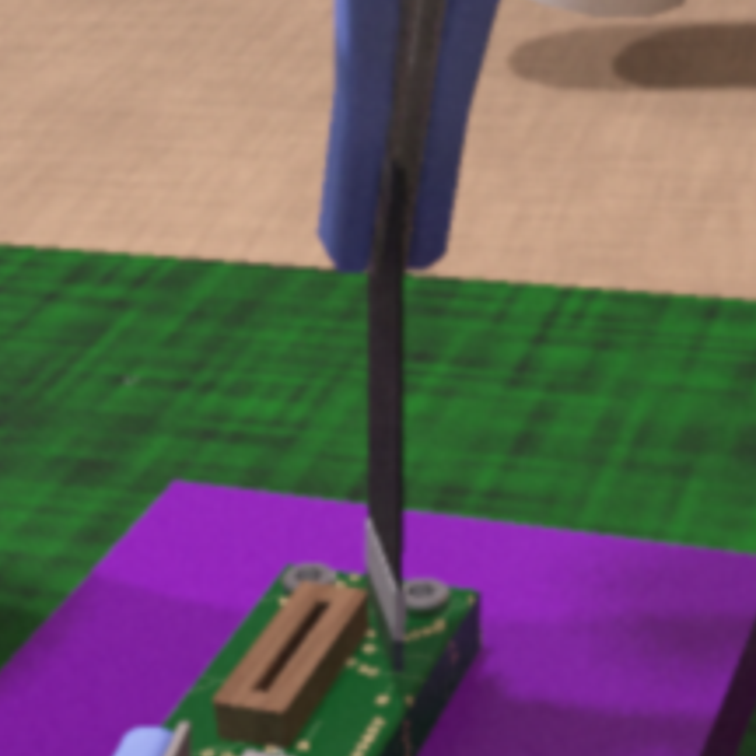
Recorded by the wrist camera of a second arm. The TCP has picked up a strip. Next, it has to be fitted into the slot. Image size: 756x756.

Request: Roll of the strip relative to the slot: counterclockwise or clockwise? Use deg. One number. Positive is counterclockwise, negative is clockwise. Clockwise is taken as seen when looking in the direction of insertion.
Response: 30

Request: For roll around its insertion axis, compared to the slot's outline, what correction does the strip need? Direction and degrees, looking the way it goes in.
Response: Clockwise 30°

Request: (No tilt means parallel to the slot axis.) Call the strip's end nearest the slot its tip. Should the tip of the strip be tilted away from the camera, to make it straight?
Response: Yes

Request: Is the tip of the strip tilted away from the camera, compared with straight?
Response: No

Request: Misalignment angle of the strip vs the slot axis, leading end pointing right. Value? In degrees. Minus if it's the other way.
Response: -4

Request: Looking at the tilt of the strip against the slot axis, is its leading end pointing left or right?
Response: Left

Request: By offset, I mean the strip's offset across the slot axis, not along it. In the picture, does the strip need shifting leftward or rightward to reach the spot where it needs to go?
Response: It needs shifting leftward.

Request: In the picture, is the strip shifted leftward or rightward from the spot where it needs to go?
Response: It's shifted rightward.

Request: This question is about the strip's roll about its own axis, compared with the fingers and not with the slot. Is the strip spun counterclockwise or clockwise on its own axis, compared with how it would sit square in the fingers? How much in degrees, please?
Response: Clockwise, 8°
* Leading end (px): (385, 632)
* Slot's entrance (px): (292, 643)
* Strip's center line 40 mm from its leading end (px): (385, 294)
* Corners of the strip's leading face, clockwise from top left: (366, 594), (376, 593), (404, 672), (394, 672)
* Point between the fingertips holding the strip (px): (379, 260)
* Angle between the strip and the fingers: 14°
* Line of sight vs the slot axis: 58°
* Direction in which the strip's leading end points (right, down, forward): [-0.02, 0.87, 0.49]

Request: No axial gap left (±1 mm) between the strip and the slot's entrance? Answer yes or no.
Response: Yes
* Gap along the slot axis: 0.7 mm
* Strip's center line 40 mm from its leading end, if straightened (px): (359, 304)
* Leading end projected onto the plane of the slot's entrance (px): (385, 637)
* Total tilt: 5°
